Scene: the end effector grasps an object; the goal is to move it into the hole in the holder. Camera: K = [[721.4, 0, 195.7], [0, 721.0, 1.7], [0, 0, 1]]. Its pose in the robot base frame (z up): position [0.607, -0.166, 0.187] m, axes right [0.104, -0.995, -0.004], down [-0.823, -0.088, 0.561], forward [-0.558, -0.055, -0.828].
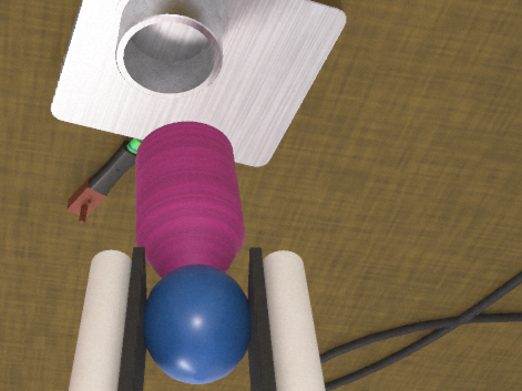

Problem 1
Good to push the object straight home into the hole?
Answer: No. Tilt the object's back end 4.1° left, pivoting on its leading end. Move the object 5.0 mm left and 10.2 mm to the near side. Then guide it straight in.
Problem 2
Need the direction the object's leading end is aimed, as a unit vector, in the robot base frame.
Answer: [-0.01, 0.07, -1.00]
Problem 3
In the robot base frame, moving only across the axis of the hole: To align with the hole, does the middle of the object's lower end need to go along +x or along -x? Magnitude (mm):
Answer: +x, 9.9 mm
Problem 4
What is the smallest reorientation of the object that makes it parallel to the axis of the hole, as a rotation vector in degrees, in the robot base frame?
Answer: [-4, -1, 0]
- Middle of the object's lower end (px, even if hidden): (184, 155)
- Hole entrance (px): (169, 59)
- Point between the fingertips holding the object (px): (197, 287)
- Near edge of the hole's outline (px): (170, 21)
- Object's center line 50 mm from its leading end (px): (199, 347)
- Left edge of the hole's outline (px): (123, 57)
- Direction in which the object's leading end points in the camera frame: [-0.07, -0.56, 0.83]
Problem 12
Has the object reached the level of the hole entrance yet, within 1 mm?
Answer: No
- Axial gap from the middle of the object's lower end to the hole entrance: 25.3 mm
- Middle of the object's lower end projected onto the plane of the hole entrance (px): (186, 88)
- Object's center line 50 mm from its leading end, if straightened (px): (180, 348)
